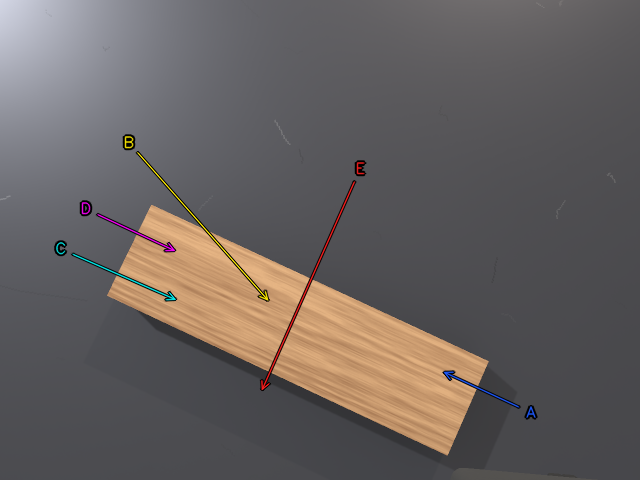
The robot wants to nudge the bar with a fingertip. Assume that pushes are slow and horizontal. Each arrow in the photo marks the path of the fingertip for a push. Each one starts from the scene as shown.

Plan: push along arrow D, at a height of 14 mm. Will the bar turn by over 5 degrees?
No

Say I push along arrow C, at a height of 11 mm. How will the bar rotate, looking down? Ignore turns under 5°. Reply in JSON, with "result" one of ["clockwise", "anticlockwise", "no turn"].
{"result": "no turn"}

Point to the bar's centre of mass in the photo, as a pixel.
[297, 327]

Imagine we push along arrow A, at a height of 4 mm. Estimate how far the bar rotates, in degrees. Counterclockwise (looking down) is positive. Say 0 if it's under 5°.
0
